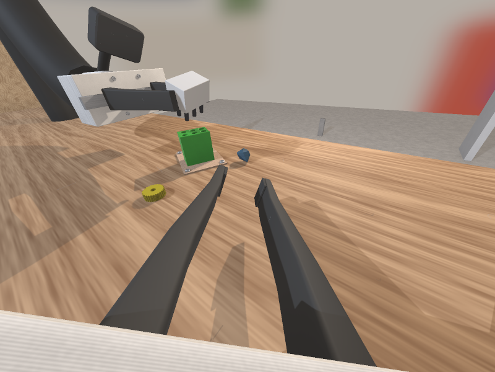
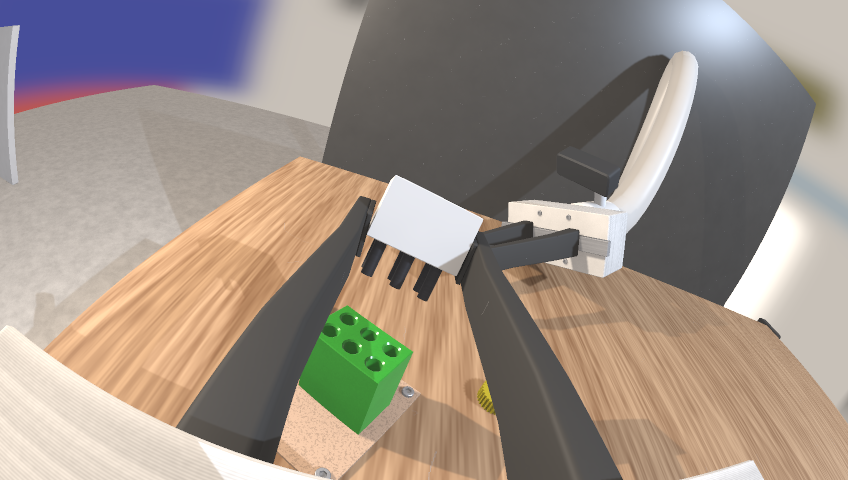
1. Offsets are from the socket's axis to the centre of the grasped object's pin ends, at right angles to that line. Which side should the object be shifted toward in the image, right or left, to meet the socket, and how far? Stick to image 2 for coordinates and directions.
Left, 5.4 mm
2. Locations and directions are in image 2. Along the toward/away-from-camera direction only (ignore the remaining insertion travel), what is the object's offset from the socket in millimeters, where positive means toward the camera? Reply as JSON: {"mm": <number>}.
{"mm": -11.1}
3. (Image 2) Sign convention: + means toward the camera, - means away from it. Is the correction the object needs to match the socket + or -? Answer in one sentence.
The correction is +.
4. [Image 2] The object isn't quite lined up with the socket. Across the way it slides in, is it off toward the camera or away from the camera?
away
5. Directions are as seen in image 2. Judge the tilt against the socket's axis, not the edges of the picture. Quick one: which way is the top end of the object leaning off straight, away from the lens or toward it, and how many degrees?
Away from the lens, 23°
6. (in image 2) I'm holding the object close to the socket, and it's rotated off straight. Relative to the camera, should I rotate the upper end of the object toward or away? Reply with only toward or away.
toward
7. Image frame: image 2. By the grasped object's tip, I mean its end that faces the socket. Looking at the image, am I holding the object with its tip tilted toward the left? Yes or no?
Yes
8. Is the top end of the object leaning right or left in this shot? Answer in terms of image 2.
Right.
